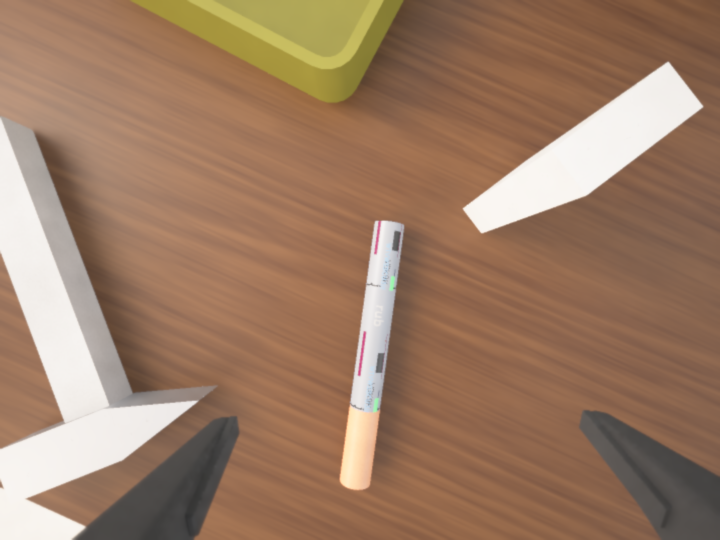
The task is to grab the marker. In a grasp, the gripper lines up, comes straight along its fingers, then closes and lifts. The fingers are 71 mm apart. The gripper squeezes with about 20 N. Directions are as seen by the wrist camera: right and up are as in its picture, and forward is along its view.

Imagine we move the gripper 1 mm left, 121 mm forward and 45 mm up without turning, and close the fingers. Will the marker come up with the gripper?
No.

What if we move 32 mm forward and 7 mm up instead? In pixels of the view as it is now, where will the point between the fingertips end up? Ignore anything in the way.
[395, 355]

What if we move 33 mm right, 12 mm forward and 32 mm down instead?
[542, 533]
